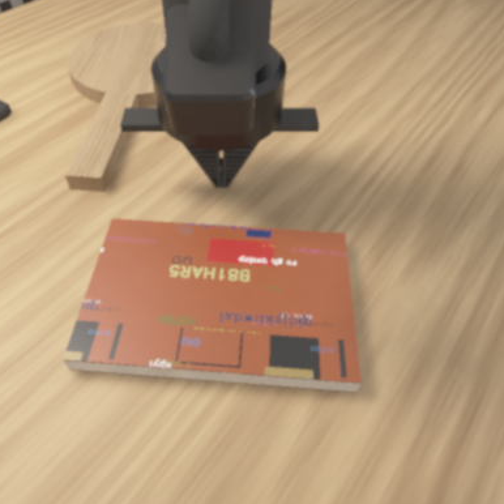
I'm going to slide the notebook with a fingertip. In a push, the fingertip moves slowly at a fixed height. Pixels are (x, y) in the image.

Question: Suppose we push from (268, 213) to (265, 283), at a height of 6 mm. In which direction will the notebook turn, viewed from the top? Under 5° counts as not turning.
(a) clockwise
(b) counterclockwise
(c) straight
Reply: a

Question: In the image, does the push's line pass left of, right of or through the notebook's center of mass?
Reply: Right of it
